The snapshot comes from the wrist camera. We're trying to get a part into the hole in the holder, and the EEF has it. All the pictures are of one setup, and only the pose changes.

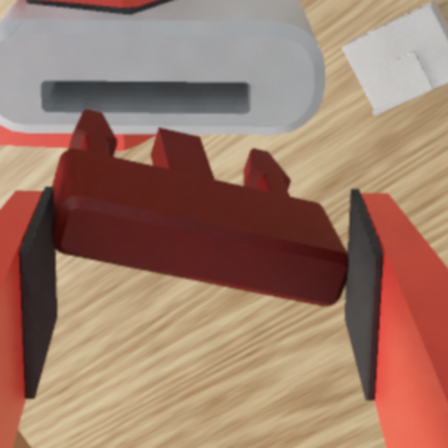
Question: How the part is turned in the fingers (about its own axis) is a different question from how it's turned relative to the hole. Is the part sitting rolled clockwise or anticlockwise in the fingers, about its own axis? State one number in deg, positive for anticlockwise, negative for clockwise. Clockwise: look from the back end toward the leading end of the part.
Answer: -16
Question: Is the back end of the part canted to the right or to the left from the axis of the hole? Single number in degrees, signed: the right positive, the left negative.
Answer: 8
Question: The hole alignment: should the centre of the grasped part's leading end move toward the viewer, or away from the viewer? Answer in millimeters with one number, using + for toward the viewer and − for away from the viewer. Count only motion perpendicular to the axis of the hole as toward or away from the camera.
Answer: 3.0
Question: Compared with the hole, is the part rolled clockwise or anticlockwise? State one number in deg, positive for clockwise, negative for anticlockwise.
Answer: 16
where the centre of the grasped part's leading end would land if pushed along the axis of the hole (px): [176, 121]

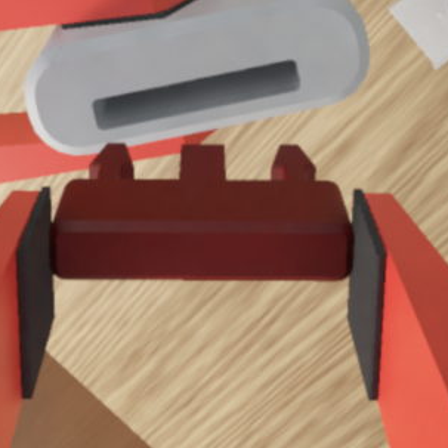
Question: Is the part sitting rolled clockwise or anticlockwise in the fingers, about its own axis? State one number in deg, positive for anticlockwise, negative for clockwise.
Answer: 0
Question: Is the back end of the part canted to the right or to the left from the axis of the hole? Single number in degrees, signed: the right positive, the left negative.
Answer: 0
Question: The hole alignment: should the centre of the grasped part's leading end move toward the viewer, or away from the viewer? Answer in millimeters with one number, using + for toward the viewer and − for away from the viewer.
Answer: 5.9
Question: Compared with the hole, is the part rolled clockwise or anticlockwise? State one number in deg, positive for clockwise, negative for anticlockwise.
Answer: 13
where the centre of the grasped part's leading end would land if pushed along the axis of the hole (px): [202, 134]
